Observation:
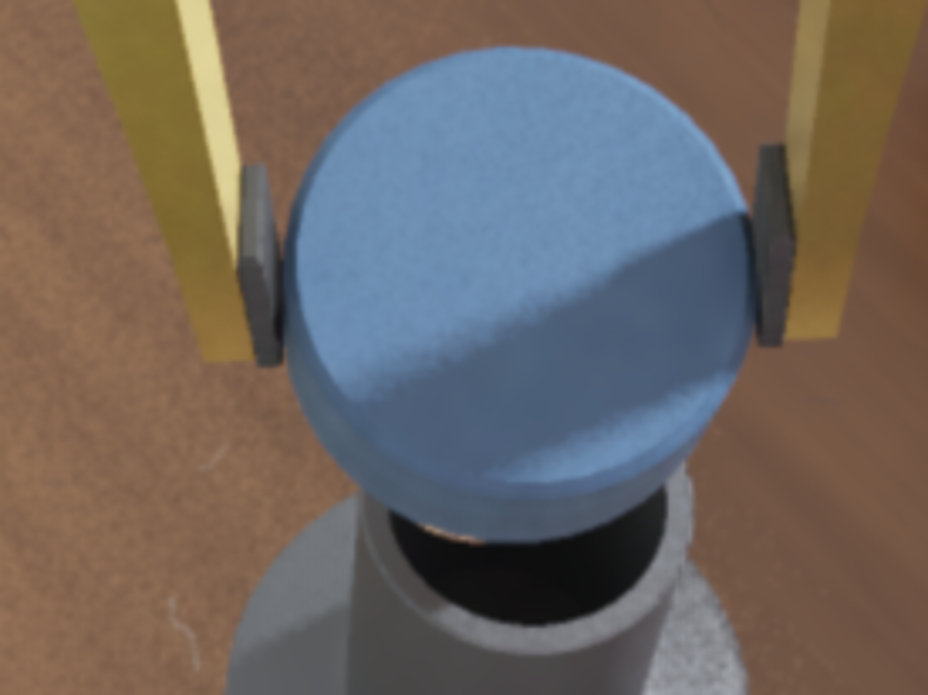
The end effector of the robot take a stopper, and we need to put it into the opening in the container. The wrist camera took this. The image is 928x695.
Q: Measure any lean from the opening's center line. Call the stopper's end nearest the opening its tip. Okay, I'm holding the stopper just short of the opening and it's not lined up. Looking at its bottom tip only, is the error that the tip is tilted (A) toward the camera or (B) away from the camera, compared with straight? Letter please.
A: B
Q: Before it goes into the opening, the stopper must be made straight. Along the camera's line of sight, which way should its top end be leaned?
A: Away from the camera
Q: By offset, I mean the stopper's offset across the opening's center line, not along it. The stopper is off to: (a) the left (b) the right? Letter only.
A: a
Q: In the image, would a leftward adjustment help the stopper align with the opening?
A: No
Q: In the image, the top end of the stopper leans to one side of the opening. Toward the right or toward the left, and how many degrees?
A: Toward the right, 2°
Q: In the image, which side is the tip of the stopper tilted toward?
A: Left
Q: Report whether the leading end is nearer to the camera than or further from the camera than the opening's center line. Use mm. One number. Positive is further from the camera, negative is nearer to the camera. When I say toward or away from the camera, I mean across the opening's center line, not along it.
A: +2.1
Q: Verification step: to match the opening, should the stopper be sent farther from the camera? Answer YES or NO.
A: NO
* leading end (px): (481, 418)
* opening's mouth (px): (527, 496)
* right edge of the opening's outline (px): (667, 520)
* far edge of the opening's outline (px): (547, 376)
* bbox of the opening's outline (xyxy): [386, 374, 667, 626]
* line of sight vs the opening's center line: 28°
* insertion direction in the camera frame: [-0.08, 0.55, 0.83]
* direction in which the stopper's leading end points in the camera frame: [-0.08, 0.33, 0.94]
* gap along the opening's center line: 8.7 mm
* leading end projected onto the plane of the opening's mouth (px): (474, 466)
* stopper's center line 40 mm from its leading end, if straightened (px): (520, 152)
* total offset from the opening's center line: 5.6 mm
